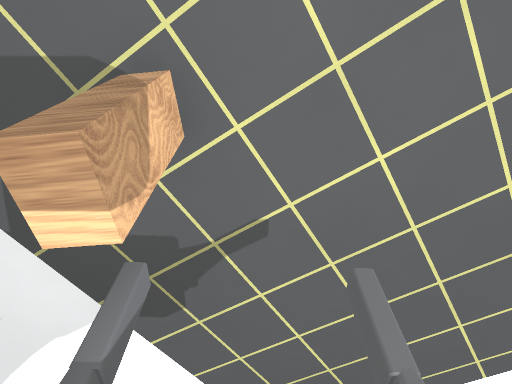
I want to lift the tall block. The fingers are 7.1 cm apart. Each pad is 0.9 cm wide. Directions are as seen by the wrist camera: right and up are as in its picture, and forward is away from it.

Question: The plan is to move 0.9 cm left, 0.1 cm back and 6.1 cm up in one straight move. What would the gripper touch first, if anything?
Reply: The tall block

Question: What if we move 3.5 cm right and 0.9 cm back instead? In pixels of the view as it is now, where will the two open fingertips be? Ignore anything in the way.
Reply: (248, 281) and (463, 287)

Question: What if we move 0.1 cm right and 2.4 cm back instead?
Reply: (124, 296) and (377, 303)

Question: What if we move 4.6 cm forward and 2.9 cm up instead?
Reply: (180, 191) and (321, 196)

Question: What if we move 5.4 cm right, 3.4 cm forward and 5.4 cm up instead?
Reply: (289, 139) and (440, 144)

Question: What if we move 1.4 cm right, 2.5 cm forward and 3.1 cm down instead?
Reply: (201, 330) and (363, 333)

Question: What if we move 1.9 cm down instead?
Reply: (149, 326) and (348, 331)

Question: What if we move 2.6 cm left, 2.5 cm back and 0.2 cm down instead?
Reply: (22, 307) and (281, 313)
